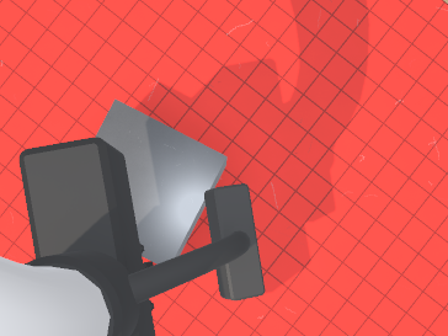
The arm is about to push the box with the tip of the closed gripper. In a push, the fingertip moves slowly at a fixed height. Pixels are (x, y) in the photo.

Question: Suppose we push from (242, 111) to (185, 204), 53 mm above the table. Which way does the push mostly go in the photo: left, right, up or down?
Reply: down

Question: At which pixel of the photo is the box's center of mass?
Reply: (146, 186)

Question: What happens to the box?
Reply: It slides, and turns clockwise by about 35° (seen from above).
